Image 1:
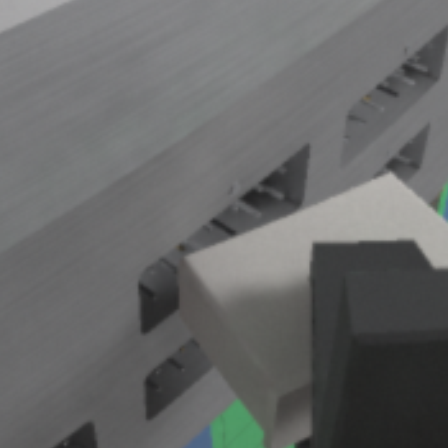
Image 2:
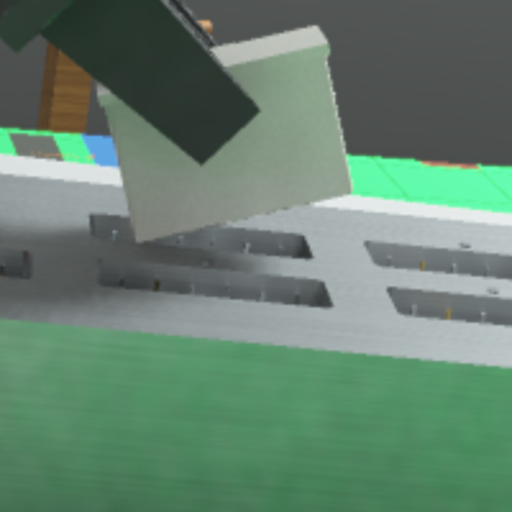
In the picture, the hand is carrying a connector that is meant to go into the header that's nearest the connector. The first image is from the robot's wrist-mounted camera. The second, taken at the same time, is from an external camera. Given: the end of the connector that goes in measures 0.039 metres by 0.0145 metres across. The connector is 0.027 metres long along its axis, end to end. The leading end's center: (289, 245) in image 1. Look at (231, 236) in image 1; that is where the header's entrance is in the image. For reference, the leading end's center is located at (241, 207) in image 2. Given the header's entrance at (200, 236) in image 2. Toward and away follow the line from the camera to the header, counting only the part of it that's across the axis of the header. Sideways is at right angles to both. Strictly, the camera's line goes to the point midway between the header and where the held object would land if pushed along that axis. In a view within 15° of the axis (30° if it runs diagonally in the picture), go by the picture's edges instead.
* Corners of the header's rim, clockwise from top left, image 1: (137, 274), (311, 140), (303, 205), (141, 338)
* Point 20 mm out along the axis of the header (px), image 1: (338, 301)
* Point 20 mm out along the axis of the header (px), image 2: (215, 127)
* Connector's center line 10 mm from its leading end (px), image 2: (230, 154)
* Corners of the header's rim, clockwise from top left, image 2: (88, 212), (304, 234), (314, 260), (91, 237)
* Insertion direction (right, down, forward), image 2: [-0.13, 0.97, 0.19]
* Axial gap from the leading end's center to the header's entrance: 6.6 mm
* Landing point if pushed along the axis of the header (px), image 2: (236, 243)
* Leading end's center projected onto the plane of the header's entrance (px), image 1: (256, 225)
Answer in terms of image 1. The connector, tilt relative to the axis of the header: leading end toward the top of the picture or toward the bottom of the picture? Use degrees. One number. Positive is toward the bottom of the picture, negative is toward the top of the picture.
-14.7
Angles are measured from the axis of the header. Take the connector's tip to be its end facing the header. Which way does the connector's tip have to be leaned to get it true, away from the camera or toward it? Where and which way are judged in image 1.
Toward
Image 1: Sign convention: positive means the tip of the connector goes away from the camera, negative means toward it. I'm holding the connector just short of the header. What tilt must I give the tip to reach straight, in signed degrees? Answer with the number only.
-12.9
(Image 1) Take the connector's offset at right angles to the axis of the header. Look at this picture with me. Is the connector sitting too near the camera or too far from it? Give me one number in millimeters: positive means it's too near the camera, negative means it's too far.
-5.7 mm
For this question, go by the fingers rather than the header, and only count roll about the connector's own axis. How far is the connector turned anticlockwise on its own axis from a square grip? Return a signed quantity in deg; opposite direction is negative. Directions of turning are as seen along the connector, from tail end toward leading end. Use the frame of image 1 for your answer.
-0.5
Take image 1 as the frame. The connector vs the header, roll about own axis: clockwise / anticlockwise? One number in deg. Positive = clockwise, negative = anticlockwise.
0.0
